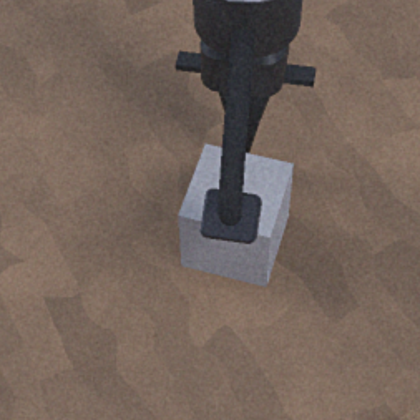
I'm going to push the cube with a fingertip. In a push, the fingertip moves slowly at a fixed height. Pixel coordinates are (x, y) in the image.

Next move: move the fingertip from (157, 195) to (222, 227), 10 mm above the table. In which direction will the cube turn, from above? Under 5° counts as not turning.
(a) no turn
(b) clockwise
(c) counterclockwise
a
